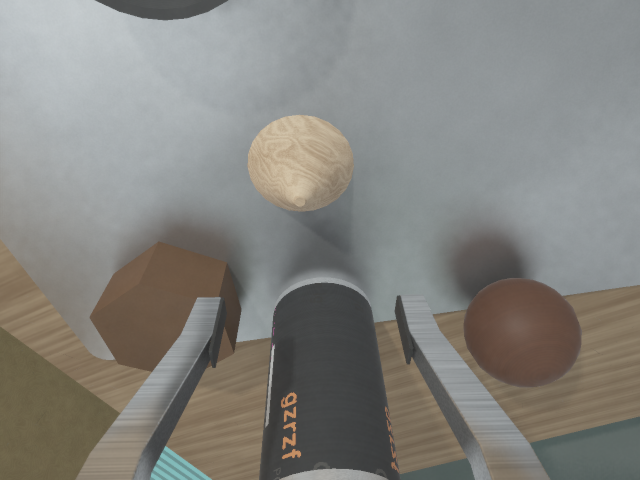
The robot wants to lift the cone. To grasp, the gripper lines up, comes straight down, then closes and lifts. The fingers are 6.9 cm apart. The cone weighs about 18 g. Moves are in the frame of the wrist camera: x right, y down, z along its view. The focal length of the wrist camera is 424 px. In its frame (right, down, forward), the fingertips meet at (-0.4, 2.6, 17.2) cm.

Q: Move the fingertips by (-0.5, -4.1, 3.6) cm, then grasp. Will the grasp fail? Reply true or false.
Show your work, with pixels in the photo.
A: Open fingertips: (231, 210) and (372, 209)
Their height above the table: 2.4 cm
Way in: clear.
The fingers overlap it by 0.5 cm from their tips.
They meet a corner or a slope.
That's too steep for friction to hold.
Answer: true

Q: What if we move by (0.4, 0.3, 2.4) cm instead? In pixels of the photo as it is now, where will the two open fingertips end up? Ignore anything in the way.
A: (246, 304) and (395, 302)
